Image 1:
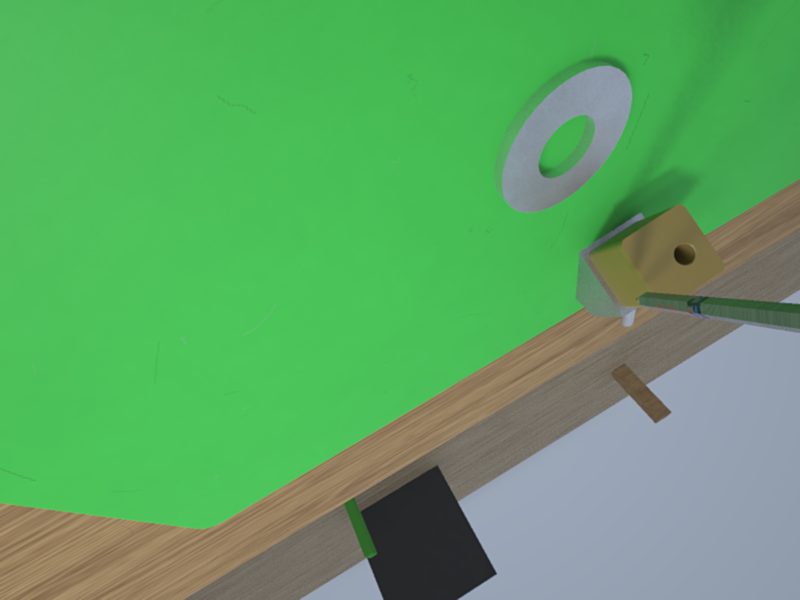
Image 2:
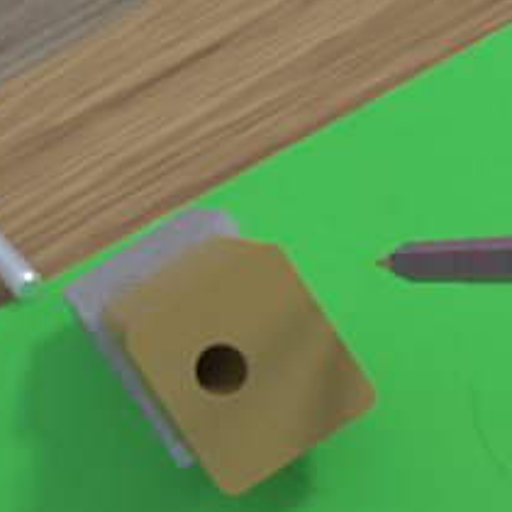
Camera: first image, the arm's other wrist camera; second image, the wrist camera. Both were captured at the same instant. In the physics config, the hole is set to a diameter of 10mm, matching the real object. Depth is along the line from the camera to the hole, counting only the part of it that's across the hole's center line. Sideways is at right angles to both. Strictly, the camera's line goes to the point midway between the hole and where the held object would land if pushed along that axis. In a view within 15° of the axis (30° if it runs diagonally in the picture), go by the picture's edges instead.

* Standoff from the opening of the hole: 7.6 mm
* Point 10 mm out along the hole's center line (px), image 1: [699, 250]
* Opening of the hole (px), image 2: [221, 371]
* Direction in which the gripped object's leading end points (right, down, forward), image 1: [0.12, -0.05, 0.99]
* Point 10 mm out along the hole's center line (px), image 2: [236, 381]
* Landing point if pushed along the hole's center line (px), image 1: [628, 299]
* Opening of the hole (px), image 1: [685, 254]
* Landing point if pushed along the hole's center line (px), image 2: [361, 259]
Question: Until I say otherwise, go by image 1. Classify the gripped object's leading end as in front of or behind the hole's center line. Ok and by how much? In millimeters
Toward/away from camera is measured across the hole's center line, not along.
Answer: In front, 29.7 mm
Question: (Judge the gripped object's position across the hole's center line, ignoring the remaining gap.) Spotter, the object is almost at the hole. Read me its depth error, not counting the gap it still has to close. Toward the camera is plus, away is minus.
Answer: +29.7 mm
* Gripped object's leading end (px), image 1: [636, 299]
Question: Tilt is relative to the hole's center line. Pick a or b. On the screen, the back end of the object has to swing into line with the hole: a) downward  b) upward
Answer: b
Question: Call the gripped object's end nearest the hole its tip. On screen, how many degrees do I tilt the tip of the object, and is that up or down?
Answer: 4.2°, down
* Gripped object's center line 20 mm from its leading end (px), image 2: [440, 261]
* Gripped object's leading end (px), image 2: [378, 262]
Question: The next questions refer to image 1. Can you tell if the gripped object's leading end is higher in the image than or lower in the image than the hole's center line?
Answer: Lower
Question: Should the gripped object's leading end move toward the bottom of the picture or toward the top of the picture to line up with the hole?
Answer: Up
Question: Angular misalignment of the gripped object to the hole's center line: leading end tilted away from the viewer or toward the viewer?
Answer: Away
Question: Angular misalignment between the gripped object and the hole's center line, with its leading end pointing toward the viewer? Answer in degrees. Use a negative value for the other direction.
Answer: -6.6
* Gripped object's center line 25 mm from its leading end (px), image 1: [664, 302]
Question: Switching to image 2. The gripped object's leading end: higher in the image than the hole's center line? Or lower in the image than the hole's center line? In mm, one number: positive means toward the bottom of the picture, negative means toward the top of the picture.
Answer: -29.5
